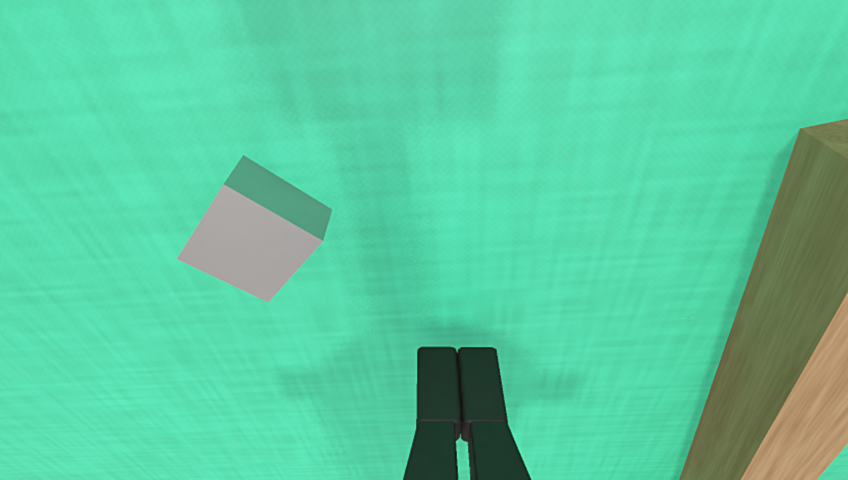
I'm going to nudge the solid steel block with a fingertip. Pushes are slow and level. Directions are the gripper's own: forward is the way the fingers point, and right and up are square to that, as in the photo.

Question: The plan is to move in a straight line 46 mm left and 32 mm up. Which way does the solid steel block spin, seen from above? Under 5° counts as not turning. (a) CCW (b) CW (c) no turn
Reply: b
